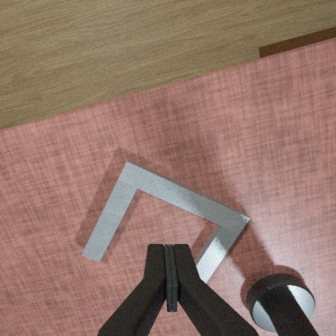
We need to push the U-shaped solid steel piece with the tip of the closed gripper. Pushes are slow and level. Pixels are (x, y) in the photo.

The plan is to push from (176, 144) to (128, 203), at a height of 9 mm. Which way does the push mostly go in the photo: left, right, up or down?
down

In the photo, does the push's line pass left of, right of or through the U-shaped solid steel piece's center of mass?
Left of it

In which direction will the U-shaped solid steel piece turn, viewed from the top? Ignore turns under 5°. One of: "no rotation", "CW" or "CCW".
CCW
